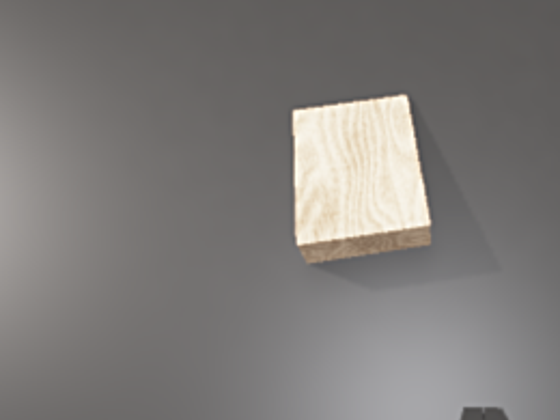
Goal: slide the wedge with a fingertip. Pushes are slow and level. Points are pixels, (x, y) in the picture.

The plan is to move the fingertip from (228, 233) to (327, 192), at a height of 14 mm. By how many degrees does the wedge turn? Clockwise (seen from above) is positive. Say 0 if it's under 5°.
0
